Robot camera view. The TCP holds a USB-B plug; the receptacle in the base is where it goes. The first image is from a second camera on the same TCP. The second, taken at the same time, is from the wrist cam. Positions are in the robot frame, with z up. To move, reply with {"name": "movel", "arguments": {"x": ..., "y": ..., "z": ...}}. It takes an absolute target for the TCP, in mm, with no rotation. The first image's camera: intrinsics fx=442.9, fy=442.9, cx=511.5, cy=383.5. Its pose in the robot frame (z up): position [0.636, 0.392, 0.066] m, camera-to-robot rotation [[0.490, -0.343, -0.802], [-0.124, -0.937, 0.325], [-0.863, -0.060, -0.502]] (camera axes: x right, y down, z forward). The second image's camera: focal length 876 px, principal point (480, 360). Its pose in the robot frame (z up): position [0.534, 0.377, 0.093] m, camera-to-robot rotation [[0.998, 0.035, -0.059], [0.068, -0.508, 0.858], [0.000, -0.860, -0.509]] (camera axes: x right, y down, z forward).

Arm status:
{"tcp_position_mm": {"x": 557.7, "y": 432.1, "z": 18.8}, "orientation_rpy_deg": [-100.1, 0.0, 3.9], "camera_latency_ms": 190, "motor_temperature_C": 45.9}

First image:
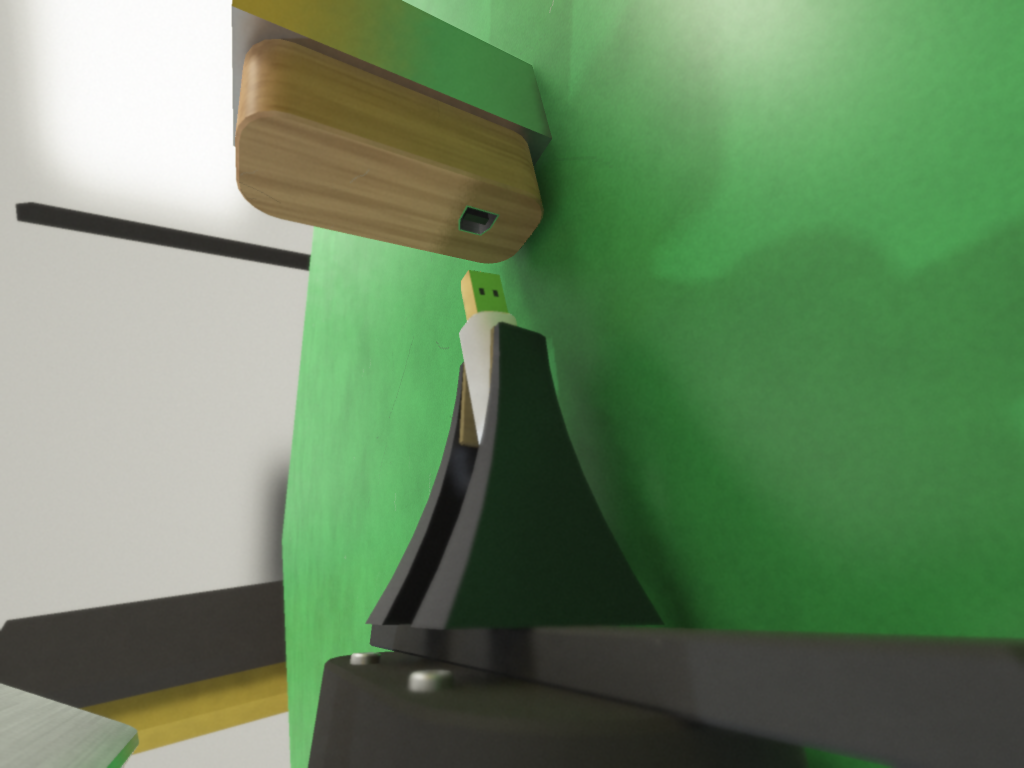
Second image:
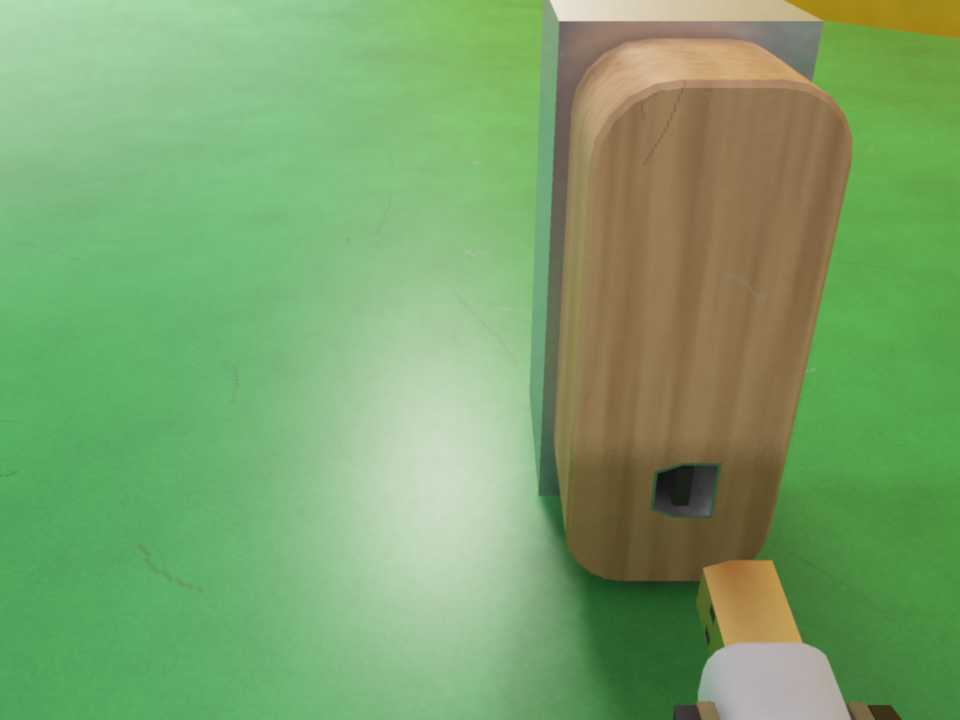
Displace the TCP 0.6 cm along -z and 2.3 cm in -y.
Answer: {"name": "movel", "arguments": {"x": 557.7, "y": 409.1, "z": 12.8}}
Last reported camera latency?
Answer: 190 ms
